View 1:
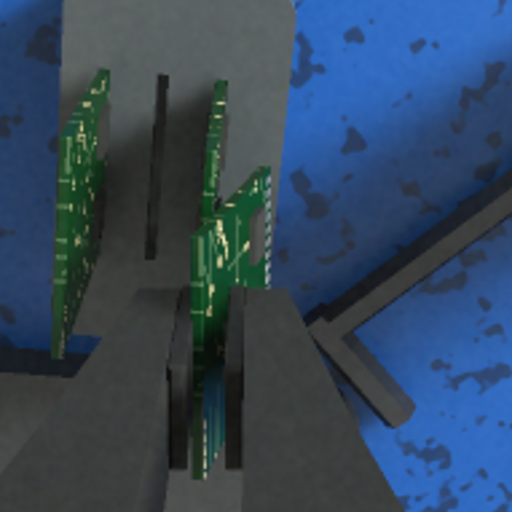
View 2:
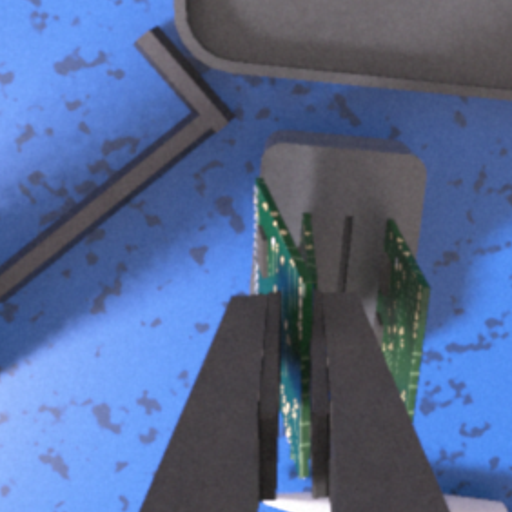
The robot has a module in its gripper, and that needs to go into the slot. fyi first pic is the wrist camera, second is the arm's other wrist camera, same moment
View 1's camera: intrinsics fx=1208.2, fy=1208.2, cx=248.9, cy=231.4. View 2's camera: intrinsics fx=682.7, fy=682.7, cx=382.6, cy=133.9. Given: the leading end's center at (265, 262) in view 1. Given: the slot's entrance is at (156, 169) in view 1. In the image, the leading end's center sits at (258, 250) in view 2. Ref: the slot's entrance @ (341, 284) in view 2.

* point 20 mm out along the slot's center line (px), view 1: (145, 208)
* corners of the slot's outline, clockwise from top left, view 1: (156, 73), (169, 74), (155, 260), (144, 259)
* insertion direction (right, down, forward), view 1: [0.01, -0.34, 0.94]
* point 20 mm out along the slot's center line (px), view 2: (349, 321)
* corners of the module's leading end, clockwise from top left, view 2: (254, 176), (262, 176), (262, 319), (255, 320)
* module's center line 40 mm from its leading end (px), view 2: (296, 356)
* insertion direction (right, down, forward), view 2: [-0.13, -0.16, 0.98]
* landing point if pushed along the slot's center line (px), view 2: (260, 234)
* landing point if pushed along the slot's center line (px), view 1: (265, 239)

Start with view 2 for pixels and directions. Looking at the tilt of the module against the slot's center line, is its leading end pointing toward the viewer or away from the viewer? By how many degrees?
toward, 6.3°

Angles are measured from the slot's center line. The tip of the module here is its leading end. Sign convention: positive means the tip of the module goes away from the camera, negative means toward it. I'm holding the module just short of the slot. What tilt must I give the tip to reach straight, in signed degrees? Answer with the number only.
6.3

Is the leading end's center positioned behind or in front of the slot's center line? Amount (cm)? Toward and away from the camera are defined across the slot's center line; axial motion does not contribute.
in front, 1.3 cm

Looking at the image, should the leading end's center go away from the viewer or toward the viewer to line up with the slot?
away

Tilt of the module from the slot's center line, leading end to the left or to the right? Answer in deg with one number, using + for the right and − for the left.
-10.2

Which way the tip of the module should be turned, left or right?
It should be turned to the right.

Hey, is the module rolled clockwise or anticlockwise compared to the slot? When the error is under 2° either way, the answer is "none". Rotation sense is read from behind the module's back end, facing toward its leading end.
anticlockwise

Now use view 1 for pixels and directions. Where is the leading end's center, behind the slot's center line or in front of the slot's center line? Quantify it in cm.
behind, 1.0 cm

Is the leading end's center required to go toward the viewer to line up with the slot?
yes
